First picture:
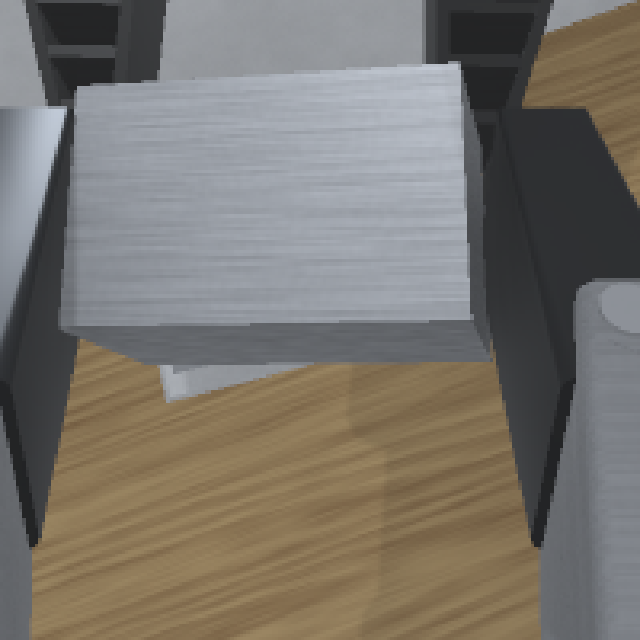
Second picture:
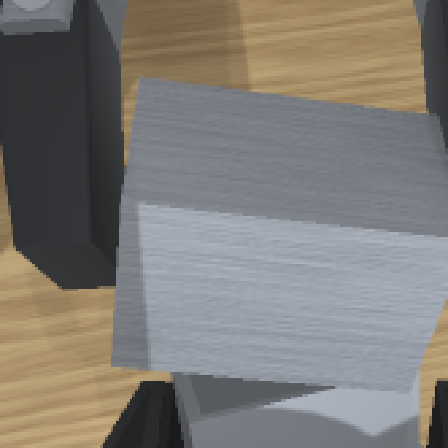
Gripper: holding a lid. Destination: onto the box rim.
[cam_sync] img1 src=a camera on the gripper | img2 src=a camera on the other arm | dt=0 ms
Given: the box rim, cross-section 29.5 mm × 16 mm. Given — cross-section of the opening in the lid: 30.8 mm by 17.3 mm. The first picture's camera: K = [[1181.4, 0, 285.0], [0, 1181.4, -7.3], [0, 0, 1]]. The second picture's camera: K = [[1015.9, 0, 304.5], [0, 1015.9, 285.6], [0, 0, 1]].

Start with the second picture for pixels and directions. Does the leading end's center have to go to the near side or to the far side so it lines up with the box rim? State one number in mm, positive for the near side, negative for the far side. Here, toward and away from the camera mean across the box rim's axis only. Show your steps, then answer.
Leading end at (262, 314), box rim at (289, 355)
Gap along the axis ≈ 7.5 mm
Pushed straight on, it lands at (267, 361)
Its miss has a component of 3.0 px to the near side
Scale that way ≈ 4.96 px/mm
Offset = 3.0 / 4.96 = 0.6 mm
So: -0.6
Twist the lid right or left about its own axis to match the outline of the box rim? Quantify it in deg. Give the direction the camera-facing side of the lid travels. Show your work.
Across its leading end, its midline runs from (119, 300) to (400, 328)
Matched to the box rim, that would run from (120, 326) to (393, 303)
So it's rolled about 14° left
So: 14 deg right
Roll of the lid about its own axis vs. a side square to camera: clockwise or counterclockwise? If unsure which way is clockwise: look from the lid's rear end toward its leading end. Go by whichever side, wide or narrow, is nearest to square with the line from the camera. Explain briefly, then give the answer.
Across its leading end, its midline runs from (119, 300) to (400, 328)
Square to the camera, that would run from (123, 285) to (400, 343)
So it's rolled about 9° counterclockwise
So: Counterclockwise
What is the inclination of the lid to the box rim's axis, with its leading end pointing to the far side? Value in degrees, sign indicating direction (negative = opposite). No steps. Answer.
+10
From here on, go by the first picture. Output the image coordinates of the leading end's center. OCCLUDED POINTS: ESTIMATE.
(316, 255)
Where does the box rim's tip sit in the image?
(288, 265)
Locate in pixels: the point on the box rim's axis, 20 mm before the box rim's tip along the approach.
(290, 258)
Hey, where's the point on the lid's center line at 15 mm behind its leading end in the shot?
(284, 221)
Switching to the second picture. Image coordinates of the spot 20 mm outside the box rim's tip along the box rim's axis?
(277, 223)
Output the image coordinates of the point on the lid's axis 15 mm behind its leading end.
(281, 224)
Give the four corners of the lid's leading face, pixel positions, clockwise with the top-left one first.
(127, 240), (392, 268), (409, 394), (110, 368)
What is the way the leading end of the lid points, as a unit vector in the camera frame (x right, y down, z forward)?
[-0.17, 0.70, 0.69]
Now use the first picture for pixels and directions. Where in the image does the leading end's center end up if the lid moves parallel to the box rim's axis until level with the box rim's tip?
(314, 258)
